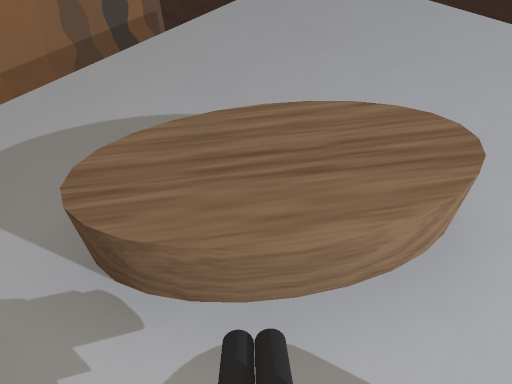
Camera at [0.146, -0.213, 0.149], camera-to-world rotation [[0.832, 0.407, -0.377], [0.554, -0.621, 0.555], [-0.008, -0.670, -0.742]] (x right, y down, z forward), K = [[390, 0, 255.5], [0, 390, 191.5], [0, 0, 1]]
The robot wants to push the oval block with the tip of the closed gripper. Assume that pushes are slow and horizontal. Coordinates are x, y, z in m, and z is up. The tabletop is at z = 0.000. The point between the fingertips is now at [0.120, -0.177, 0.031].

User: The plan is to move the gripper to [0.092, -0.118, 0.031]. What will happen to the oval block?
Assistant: It slides along with almost no turn.

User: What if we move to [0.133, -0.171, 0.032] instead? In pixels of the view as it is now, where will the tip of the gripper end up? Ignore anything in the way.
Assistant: [299, 354]

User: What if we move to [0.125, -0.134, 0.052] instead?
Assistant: [342, 216]

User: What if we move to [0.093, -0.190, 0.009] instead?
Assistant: [169, 356]

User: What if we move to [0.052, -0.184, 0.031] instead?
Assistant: [84, 256]
